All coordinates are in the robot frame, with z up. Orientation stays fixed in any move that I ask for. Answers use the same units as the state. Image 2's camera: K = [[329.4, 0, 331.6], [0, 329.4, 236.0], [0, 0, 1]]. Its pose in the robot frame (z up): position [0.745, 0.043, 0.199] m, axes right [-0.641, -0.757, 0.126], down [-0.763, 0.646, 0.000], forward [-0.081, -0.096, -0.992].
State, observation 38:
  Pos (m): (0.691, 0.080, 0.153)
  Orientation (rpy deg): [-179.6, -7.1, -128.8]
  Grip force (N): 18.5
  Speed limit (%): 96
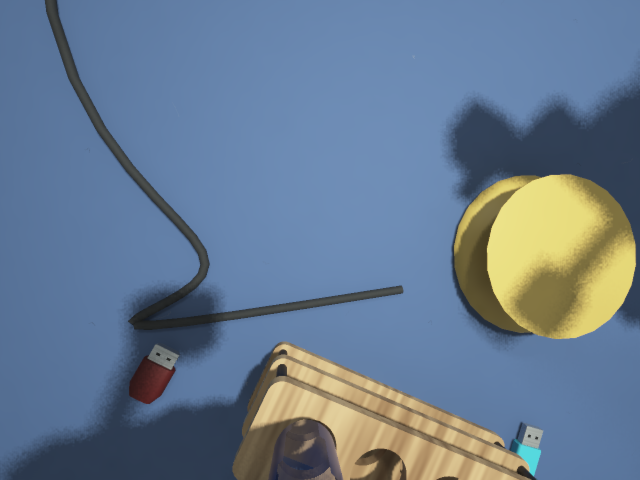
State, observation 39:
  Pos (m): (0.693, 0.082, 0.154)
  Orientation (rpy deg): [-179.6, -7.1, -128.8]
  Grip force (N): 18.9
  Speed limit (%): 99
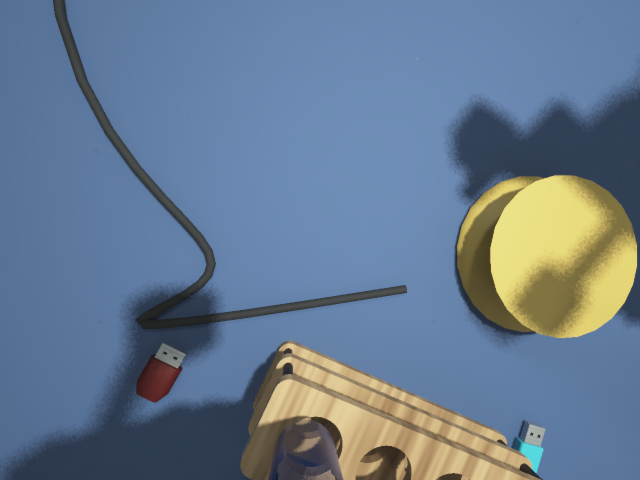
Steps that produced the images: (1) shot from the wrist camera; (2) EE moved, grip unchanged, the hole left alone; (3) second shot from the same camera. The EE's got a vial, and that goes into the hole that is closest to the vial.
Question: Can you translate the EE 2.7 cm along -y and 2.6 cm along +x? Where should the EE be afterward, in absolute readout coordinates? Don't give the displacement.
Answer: (0.719, 0.055, 0.154)
